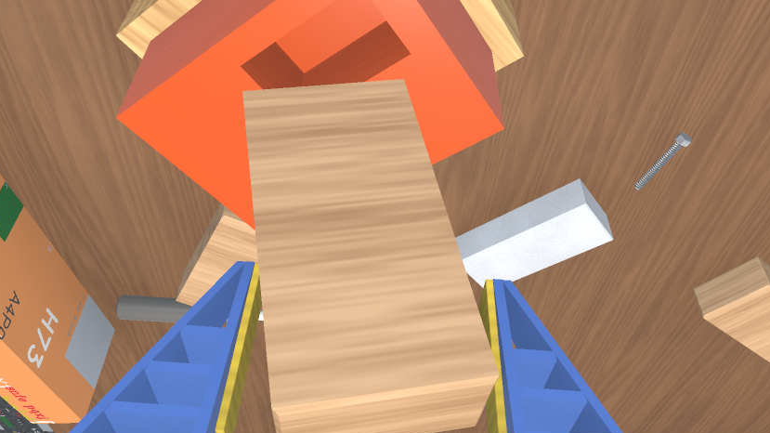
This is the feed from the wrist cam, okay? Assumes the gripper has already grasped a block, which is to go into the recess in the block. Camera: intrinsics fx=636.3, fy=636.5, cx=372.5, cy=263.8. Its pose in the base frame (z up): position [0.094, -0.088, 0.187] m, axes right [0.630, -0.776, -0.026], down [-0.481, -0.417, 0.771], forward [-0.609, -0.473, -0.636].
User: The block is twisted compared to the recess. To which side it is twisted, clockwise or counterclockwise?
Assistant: Clockwise
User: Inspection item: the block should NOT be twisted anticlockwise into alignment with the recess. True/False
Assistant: False
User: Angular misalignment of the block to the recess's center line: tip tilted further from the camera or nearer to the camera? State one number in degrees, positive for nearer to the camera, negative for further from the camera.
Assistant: 1.9
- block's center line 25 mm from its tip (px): (343, 208)
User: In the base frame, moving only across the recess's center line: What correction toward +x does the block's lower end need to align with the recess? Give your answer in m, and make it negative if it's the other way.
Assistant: -0.0014
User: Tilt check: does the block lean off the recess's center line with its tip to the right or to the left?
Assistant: left
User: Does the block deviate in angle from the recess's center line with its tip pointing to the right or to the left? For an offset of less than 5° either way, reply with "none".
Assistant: left
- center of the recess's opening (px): (324, 60)
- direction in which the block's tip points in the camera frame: [-0.18, -0.80, 0.57]
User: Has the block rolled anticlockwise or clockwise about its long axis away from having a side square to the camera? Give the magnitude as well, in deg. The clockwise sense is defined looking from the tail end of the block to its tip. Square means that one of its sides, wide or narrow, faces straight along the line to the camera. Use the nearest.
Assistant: clockwise, 8.0°
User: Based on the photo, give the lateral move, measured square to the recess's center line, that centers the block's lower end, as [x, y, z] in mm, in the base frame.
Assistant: [-1.4, 1.0, 0.0]
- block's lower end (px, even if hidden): (324, 116)
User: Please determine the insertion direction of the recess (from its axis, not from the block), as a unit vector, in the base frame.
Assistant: [0.00, 0.00, -1.00]
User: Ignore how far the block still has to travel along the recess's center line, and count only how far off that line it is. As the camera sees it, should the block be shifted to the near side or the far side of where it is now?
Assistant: the far side
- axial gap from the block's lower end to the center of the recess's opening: 0.0209 m
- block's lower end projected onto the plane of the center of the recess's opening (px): (331, 58)
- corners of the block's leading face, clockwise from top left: (246, 91), (398, 80), (393, 138), (255, 150)
